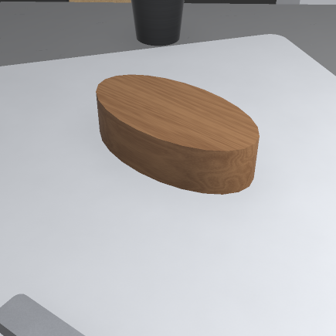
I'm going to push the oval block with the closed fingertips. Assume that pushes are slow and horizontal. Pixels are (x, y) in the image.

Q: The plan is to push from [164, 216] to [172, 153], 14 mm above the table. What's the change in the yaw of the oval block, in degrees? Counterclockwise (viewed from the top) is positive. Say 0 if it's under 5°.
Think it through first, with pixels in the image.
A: In the image, it goes mostly up.
The center of mass is at [172, 129]. Projected to the push's height, it's at [172, 134].
The push's line passes through the center of mass.
Pushing up, through the center of mass, slides it with almost no turn.
Answer: 0
